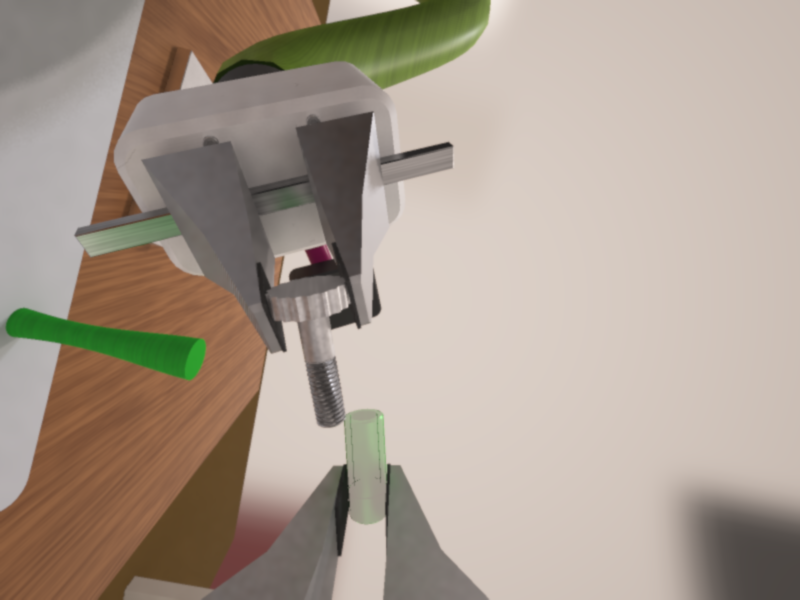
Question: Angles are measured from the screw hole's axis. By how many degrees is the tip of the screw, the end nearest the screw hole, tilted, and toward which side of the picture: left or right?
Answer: 5° to the right
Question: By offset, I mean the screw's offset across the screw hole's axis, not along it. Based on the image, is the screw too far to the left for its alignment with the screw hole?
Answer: Yes
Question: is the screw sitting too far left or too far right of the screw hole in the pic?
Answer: too far left
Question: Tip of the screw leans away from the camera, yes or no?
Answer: Yes
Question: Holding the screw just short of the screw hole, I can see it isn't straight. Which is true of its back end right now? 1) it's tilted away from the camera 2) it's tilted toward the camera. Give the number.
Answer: 2
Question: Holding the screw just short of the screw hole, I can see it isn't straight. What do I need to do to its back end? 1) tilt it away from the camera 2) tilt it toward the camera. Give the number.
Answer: 1
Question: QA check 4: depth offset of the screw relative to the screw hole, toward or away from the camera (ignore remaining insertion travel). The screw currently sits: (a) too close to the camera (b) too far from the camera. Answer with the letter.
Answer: a
